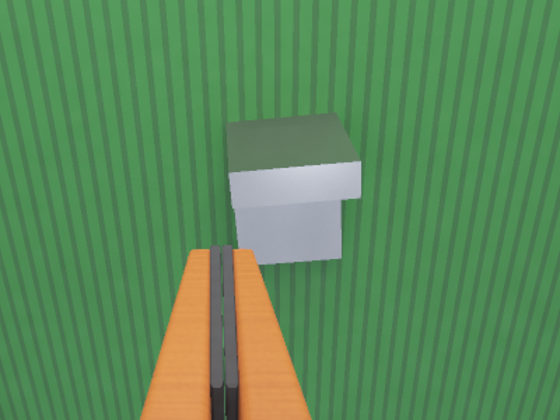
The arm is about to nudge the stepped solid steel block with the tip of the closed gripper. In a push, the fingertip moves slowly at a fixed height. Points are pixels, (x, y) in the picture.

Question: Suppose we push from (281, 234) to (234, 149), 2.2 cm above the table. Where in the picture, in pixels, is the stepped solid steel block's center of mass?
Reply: (287, 179)

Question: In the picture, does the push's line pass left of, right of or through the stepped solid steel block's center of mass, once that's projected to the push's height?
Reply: Left of it

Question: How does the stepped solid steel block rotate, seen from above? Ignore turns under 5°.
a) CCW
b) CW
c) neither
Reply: b
